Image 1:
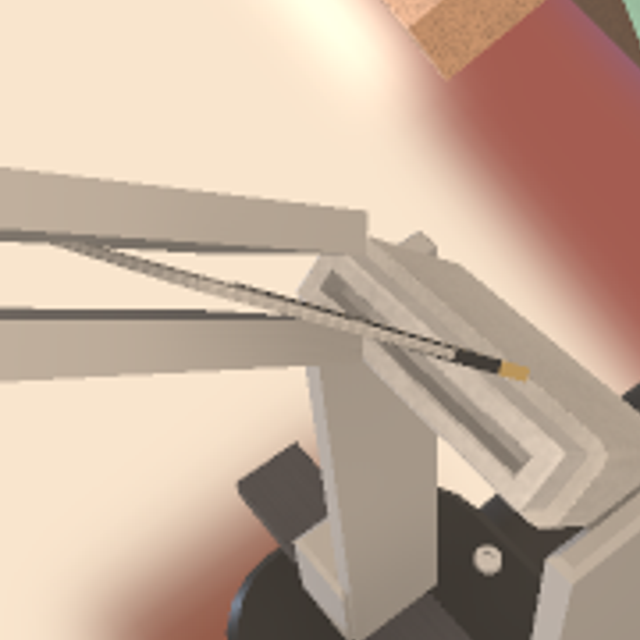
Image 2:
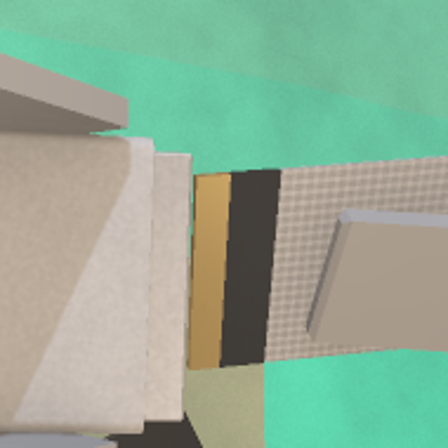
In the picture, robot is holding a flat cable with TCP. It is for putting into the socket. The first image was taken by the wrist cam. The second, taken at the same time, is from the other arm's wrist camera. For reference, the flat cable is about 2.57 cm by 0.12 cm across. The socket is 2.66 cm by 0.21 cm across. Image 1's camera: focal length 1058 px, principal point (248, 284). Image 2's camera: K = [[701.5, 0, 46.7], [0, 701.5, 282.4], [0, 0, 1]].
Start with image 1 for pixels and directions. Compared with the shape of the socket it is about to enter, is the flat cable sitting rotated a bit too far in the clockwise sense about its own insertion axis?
No
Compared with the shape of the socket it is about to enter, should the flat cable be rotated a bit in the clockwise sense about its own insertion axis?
Yes
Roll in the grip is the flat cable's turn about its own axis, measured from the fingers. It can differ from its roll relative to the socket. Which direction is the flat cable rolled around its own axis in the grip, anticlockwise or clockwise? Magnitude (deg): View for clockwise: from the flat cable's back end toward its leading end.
10 deg clockwise
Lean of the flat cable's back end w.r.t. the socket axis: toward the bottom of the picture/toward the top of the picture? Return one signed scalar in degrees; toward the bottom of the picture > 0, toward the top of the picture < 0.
-3
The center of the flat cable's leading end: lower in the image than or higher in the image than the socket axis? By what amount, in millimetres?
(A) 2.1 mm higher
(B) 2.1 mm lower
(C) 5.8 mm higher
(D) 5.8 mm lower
A
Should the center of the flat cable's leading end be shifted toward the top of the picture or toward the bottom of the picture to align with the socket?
Down
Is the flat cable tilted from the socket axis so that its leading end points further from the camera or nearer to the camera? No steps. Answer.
Nearer
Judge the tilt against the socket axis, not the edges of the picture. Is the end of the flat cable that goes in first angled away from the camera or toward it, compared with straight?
toward
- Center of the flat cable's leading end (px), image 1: (406, 338)
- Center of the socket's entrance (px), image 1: (413, 364)
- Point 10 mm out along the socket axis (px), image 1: (349, 354)
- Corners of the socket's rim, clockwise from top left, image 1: (329, 269), (528, 455), (513, 475), (317, 287)
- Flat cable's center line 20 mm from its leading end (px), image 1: (243, 293)
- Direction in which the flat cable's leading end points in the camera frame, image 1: [0.71, 0.20, 0.67]
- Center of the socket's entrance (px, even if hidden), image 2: (181, 287)
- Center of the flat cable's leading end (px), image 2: (191, 277)
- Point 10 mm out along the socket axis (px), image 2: (262, 290)
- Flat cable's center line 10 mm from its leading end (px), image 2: (270, 270)
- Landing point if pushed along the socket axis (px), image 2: (177, 277)
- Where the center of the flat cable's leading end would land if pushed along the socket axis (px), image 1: (416, 340)
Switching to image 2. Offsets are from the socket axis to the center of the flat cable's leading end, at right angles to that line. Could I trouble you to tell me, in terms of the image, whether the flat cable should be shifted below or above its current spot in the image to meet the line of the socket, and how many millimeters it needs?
Below, 1.2 mm
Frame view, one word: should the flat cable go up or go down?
down
